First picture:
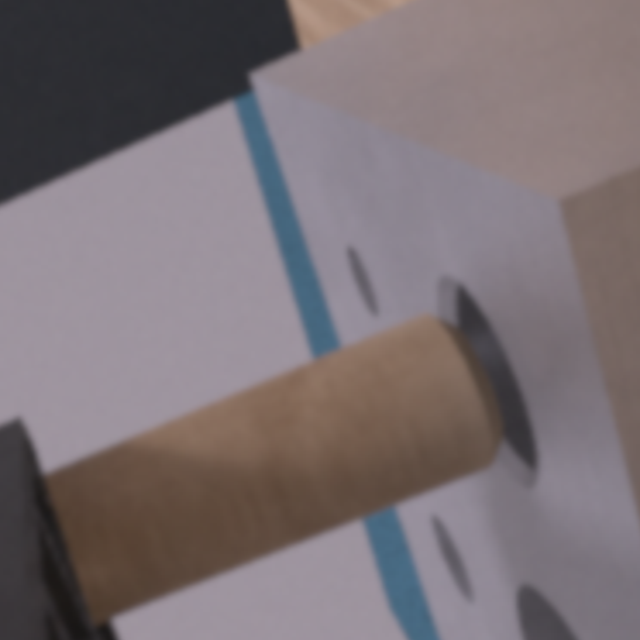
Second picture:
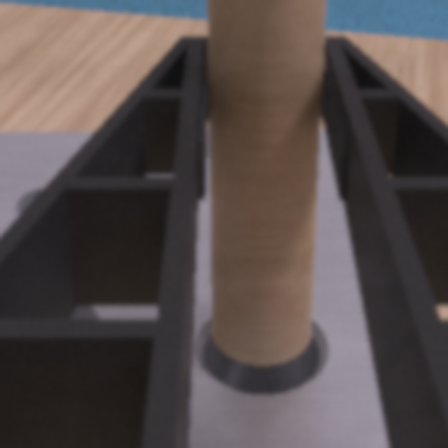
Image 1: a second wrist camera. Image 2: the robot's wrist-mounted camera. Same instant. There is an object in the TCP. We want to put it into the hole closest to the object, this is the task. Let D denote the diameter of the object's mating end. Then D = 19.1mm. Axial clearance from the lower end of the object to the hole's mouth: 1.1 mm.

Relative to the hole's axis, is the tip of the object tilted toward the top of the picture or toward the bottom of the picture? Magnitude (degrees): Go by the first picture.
0°
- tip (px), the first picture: (472, 384)
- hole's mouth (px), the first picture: (485, 382)
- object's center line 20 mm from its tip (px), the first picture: (304, 453)
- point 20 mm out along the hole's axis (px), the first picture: (315, 451)
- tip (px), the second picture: (261, 337)
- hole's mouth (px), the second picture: (261, 345)
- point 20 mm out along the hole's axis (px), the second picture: (263, 260)
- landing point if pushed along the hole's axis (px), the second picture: (261, 342)
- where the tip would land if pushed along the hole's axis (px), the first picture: (482, 380)
